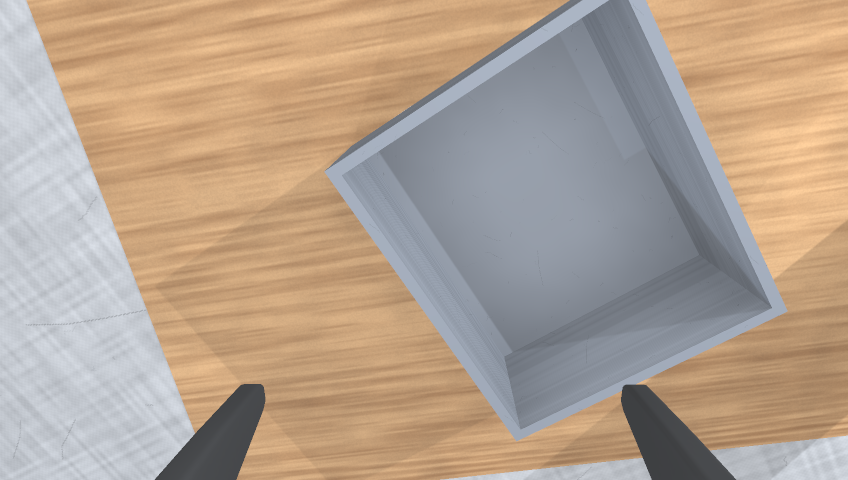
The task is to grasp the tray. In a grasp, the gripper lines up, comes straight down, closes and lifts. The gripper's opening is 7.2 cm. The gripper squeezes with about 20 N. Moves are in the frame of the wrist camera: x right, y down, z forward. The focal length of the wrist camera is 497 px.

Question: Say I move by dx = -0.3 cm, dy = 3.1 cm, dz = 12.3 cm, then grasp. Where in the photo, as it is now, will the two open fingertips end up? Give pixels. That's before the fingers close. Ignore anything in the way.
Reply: (344, 378) and (504, 378)

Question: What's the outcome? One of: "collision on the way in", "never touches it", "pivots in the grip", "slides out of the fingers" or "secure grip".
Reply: collision on the way in

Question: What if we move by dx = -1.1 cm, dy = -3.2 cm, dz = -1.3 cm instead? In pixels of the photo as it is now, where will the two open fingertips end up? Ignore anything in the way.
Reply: (180, 235) and (589, 232)

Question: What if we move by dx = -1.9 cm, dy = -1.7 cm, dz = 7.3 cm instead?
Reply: (276, 281) and (482, 280)

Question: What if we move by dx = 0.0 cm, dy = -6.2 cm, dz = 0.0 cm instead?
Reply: (264, 88) and (621, 82)

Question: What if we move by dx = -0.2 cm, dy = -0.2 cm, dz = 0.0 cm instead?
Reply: (254, 384) and (611, 385)

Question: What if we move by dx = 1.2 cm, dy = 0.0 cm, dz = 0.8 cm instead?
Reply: (332, 382) and (665, 382)

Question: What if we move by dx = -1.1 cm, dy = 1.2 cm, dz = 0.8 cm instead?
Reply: (225, 435) and (555, 436)

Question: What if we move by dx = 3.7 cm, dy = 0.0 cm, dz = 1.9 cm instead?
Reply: (444, 369) and (747, 369)
